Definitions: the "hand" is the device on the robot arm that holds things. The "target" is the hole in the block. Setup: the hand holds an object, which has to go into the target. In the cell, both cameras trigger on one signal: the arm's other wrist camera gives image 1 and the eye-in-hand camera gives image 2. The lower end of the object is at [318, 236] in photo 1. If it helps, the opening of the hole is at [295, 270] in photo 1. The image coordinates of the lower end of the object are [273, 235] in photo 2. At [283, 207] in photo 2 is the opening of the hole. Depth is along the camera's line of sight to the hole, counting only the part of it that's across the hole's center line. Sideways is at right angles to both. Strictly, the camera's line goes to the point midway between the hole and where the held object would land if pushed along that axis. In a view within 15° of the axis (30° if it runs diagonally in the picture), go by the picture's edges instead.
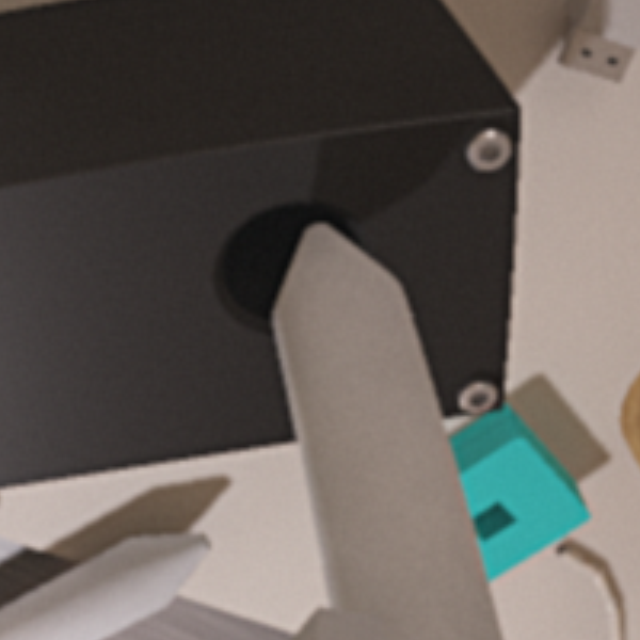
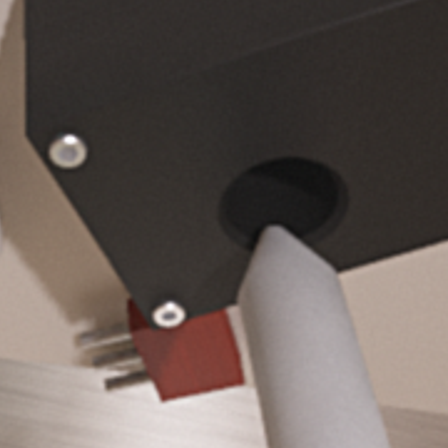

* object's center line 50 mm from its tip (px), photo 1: [386, 499]
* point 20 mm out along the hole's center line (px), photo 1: [322, 353]
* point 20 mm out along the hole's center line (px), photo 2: [303, 287]
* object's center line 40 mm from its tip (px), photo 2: [314, 392]
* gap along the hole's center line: 0.4 mm
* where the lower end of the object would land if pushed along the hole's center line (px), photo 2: [273, 234]
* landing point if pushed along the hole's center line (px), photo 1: [318, 235]
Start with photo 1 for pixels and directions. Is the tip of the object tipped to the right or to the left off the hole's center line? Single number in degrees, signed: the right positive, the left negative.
3
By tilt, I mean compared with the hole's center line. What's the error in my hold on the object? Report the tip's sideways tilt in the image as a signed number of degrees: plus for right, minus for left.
3°
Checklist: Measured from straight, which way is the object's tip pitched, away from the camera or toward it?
The tip is pitched 5° toward the camera.
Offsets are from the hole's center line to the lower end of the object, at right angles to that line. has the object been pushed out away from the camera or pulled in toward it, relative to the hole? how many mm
pulled in toward the camera, 4.8 mm
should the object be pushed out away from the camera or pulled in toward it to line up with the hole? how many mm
pushed out away from the camera, 4.8 mm
